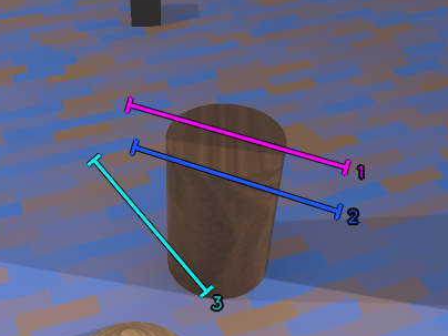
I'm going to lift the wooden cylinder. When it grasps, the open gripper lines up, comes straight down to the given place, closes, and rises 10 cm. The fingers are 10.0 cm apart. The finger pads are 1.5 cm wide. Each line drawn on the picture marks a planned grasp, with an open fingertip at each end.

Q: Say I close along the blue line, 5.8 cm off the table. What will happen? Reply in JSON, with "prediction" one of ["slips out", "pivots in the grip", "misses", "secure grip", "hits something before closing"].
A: {"prediction": "secure grip"}
